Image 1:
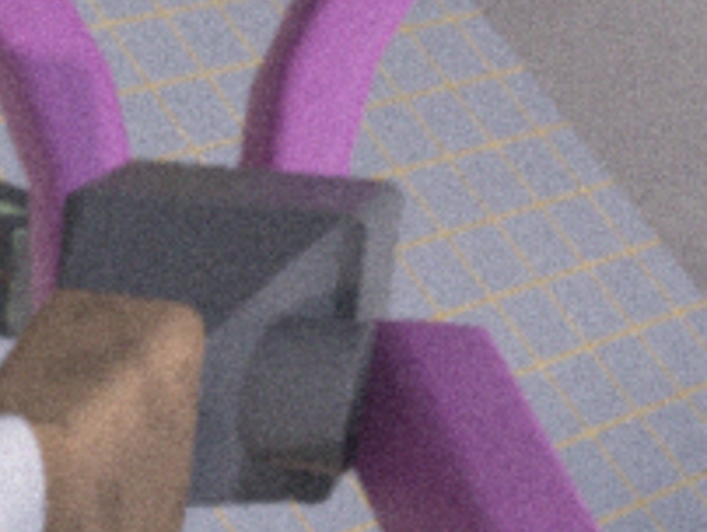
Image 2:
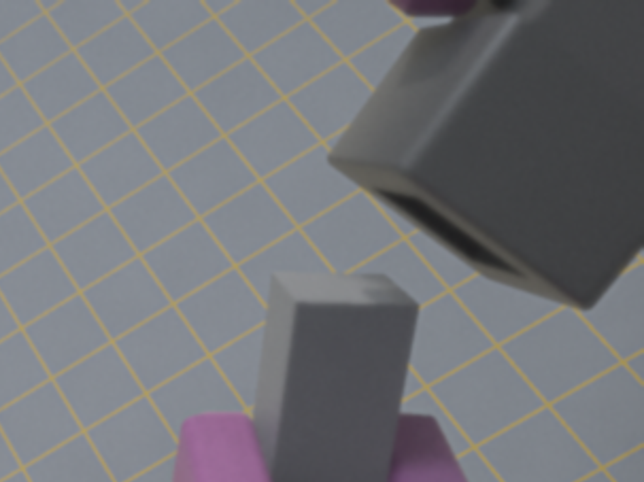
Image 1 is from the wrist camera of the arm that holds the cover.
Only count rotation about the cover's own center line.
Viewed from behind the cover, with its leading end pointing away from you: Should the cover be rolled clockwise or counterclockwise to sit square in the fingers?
Clockwise
